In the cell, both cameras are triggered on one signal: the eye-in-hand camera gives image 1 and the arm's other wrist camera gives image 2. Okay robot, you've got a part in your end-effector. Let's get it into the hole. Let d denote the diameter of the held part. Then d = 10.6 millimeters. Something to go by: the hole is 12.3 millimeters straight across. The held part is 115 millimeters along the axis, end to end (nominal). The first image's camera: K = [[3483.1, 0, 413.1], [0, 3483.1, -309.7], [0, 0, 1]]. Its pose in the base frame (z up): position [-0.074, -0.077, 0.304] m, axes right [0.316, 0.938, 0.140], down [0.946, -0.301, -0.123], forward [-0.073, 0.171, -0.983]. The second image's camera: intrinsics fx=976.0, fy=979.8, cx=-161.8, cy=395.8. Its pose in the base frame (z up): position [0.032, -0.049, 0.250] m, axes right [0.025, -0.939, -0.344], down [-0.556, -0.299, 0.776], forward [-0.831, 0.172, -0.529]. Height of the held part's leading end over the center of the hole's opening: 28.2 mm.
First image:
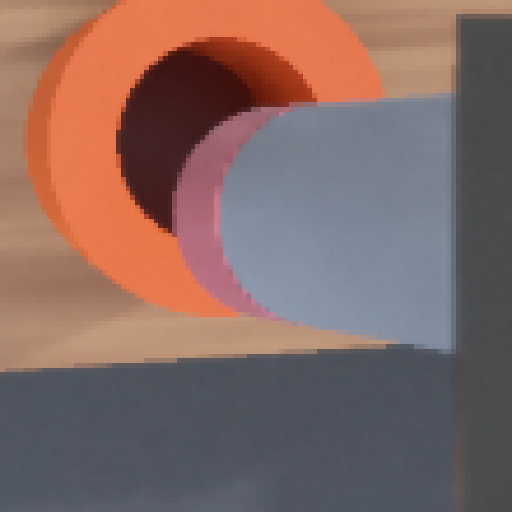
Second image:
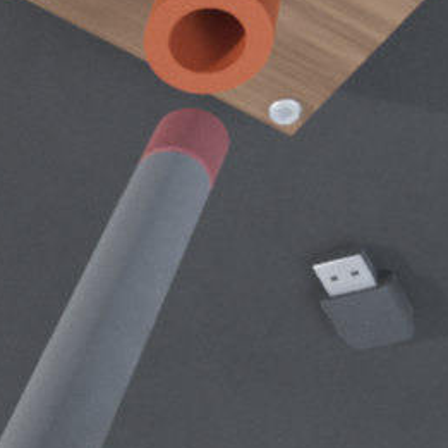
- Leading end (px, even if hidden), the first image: (272, 212)
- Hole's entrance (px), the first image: (221, 142)
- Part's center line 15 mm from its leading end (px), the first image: (345, 215)
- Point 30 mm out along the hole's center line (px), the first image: (272, 144)
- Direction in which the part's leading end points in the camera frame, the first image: [-0.27, 0.13, 0.95]
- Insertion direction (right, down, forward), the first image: [-0.14, 0.12, 0.98]
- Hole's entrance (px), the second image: (206, 41)
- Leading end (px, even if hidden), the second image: (193, 136)
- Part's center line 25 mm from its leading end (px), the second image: (143, 243)
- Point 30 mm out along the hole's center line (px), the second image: (177, 159)
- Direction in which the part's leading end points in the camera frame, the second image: [0.46, -0.72, 0.53]
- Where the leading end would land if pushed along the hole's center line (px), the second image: (219, 25)
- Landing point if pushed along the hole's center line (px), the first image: (223, 200)
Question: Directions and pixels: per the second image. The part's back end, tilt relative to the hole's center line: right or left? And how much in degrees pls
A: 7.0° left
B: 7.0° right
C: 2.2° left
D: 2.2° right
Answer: A
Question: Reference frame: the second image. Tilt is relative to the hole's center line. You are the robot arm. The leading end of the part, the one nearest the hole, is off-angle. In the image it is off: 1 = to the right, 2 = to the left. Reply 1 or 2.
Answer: 1
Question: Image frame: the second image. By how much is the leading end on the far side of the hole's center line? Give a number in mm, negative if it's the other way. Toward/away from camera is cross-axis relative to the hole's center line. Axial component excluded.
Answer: -3
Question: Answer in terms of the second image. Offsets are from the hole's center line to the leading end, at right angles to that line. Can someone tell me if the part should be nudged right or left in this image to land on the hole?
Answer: It should be nudged left.
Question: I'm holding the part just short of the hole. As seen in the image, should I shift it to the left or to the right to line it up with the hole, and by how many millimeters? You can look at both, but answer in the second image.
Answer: To the left, 1 mm
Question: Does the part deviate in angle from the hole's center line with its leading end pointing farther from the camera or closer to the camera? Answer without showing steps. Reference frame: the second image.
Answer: Farther
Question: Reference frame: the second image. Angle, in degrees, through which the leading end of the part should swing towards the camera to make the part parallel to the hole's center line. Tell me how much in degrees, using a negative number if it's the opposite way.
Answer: 2.6
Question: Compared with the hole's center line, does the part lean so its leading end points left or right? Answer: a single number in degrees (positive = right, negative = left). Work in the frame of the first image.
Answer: -7.4
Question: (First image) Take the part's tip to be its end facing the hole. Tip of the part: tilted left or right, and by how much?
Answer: Left by 7.4°
